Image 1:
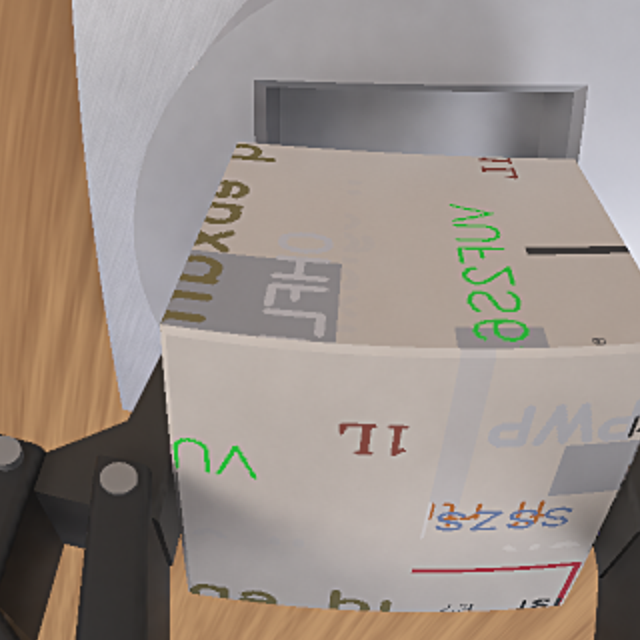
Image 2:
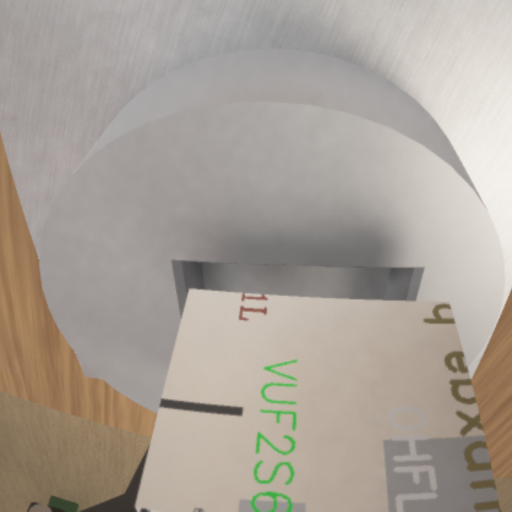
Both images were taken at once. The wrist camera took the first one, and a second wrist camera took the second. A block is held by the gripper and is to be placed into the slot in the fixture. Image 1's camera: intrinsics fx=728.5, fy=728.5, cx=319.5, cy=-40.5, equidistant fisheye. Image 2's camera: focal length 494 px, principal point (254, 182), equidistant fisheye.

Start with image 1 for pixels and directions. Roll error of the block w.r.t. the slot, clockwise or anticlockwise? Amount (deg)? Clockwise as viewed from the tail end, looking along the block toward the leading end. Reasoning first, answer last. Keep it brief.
Across its leading end, its midline runs from (242, 278) to (542, 293)
Matched to the slot, that would run from (242, 283) to (542, 288)
So it's rolled about 2° clockwise
=> 2° clockwise
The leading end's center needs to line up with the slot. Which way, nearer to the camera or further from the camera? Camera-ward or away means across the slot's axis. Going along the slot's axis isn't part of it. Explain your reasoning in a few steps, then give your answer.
Image 1: leading end at (393, 290), slot at (414, 231)
Image 2: leading end at (309, 373), slot at (293, 347)
Let g be the gap along the axis, d the offset away from image 1's camera, and s the offset to the right in image 1
s ≈ -4.6 mm
In image 1 it looks 10.6 mm out along the axis: 0.52 g + 0.86 d + 0.03 s = 10.6
In image 2 it looks 6.8 mm out along the axis: 0.77 g - 0.63 d + 0.06 s = 6.8
Solving: g = 13.0 mm, d = 4.6 mm
=> nearer
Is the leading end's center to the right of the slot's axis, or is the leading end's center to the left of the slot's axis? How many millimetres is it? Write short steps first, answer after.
Leading end at (393, 290), slot at (414, 231)
Gap along the axis ≈ 13.0 mm
Pushed straight in, it lands at (392, 253)
Its miss has a component of 23.6 px to the left
Scale that way ≈ 5.08 px/mm
Offset = 23.6 / 5.08 = 4.6 mm
=> 4.6 mm left
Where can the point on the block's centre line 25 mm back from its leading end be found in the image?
(397, 380)
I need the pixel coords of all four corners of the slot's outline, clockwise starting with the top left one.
(264, 90), (576, 95), (538, 341), (269, 338)
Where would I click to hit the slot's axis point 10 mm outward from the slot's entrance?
(417, 259)
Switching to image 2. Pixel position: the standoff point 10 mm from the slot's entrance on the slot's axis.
(293, 375)
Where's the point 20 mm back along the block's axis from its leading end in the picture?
(308, 441)
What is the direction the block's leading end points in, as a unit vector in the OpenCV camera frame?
[0.08, -0.52, 0.85]
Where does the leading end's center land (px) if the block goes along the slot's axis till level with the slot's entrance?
(309, 335)
